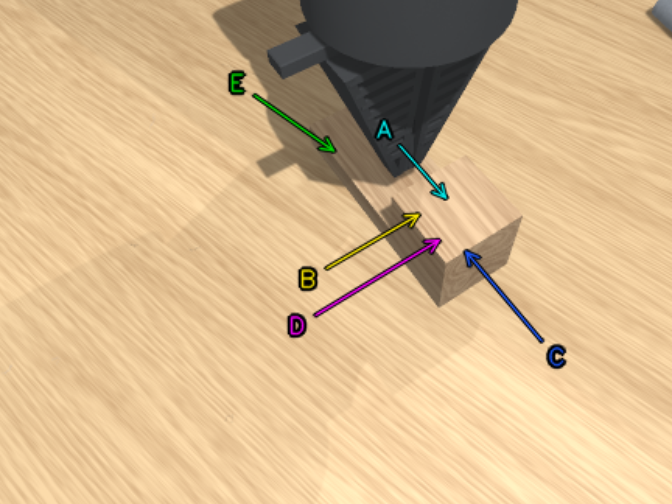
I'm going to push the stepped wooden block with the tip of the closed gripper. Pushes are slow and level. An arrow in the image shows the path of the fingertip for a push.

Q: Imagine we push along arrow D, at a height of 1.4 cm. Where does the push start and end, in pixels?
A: From (315, 315) to (438, 240)

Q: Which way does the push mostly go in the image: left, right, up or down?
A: right

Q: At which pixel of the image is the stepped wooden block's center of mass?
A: (420, 202)

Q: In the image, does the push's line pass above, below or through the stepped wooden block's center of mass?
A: Below it

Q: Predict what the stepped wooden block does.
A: It slides, and turns counterclockwise by about 25° (seen from above).
